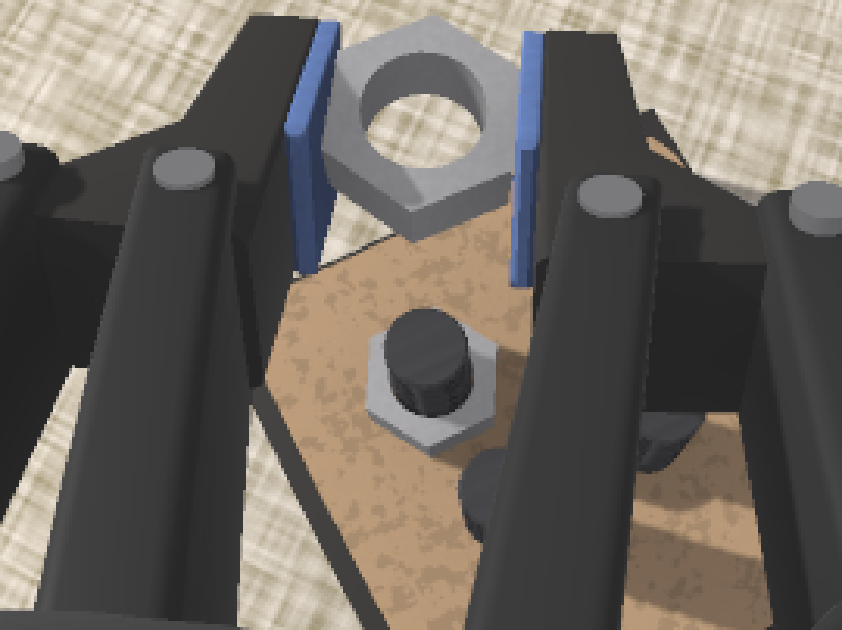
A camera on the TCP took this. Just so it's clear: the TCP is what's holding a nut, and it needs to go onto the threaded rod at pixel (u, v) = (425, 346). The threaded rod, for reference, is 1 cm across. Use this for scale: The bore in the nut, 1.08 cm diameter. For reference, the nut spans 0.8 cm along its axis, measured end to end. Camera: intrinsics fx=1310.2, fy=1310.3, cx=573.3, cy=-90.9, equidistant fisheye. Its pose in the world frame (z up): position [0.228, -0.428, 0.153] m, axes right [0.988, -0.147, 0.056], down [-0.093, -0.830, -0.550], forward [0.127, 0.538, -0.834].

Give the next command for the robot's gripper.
Swing the nut's upper end 2° to the left, pivoting on its bottom. Move the nut 3.0 mm to the left and 8.2 mm nearer to the camera. Then push it straight on.
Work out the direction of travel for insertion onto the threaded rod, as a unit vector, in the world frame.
[0.00, 0.00, -1.00]
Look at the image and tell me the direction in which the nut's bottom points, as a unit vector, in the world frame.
[-0.04, 0.01, -1.00]
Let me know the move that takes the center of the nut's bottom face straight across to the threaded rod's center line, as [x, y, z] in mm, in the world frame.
[-2.6, -8.3, 0.0]
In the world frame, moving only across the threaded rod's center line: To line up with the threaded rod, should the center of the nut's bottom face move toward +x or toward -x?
-x
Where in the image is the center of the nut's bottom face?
[424, 148]
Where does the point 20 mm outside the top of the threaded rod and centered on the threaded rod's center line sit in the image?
[415, 297]
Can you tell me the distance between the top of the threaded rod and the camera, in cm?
15.3 cm
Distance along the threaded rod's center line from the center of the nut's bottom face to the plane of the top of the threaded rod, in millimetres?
Can't tell exactly from nearly end-on: roughly 31 to 47 mm. A side view would settle it.
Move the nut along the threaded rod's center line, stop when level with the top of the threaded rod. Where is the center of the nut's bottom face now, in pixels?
[440, 276]
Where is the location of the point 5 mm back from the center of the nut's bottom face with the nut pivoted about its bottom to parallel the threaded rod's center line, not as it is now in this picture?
[421, 125]
